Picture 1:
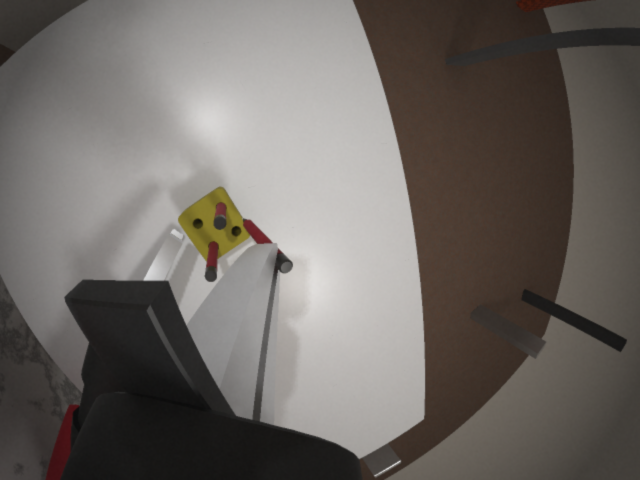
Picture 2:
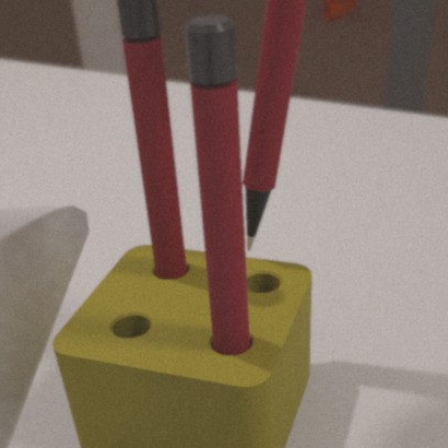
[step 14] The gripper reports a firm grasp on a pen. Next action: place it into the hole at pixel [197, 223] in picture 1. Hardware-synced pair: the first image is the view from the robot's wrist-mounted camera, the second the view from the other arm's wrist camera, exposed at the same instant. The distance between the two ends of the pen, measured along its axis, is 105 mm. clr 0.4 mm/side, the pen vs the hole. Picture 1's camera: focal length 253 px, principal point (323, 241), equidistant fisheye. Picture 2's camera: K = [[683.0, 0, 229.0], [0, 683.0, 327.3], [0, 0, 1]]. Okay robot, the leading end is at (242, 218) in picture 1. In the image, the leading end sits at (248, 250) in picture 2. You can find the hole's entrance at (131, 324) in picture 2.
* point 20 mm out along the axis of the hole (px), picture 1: (195, 228)
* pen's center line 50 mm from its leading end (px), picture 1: (258, 235)
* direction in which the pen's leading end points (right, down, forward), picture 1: [-0.51, -0.34, 0.79]
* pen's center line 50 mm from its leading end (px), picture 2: (277, 64)
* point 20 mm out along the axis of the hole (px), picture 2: (118, 254)
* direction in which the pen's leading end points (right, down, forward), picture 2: [-0.12, 0.81, 0.58]
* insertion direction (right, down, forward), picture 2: [0.05, 0.79, 0.61]
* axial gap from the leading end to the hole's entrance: 1.5 mm
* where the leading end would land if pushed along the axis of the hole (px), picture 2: (249, 255)
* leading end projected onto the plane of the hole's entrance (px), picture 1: (242, 217)

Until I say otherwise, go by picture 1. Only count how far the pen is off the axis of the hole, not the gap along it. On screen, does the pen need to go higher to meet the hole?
No

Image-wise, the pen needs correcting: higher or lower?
Lower

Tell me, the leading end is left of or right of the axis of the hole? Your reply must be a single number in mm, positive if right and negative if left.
41.9

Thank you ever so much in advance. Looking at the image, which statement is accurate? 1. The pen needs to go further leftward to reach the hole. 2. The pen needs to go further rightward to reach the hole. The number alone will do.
1

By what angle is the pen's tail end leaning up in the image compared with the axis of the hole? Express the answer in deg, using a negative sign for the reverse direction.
-5.4

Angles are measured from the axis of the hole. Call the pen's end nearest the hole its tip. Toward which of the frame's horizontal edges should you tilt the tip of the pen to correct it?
Toward the bottom edge

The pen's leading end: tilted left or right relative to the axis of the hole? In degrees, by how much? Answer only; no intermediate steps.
left, 8.4°

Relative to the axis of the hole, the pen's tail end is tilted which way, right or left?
right

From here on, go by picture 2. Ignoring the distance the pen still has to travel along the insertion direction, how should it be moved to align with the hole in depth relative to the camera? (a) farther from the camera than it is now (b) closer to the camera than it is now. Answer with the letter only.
b

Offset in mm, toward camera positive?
-26.6 mm
